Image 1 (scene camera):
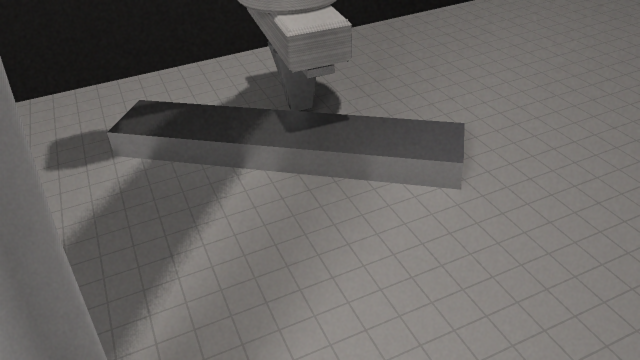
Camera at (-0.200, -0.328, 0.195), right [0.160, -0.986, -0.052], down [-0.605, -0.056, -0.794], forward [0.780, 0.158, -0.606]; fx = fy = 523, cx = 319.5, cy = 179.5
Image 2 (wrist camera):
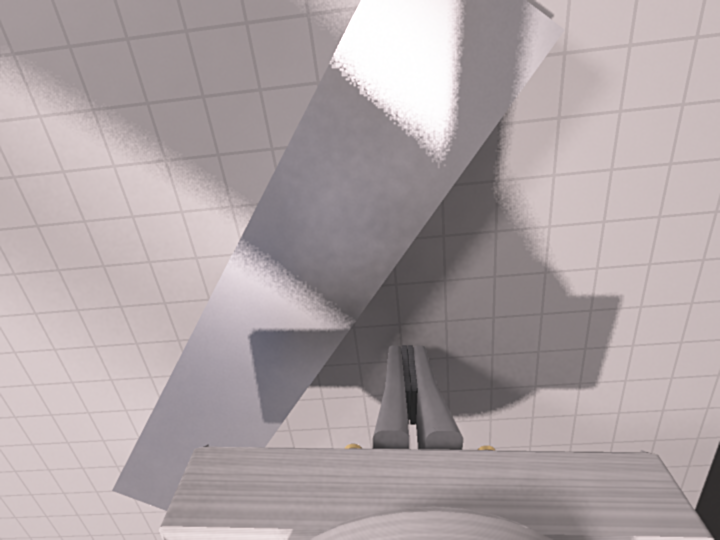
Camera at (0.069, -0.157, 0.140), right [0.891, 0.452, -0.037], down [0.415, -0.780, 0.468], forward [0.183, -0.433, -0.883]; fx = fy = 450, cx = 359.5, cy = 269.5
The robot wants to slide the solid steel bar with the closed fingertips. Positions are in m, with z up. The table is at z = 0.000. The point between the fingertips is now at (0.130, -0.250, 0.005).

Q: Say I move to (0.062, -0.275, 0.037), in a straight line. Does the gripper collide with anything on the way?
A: Yes

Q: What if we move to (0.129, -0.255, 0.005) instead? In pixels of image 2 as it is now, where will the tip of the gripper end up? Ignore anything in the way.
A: (396, 370)

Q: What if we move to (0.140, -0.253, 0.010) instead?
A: (425, 385)

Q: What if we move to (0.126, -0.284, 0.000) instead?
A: (358, 406)
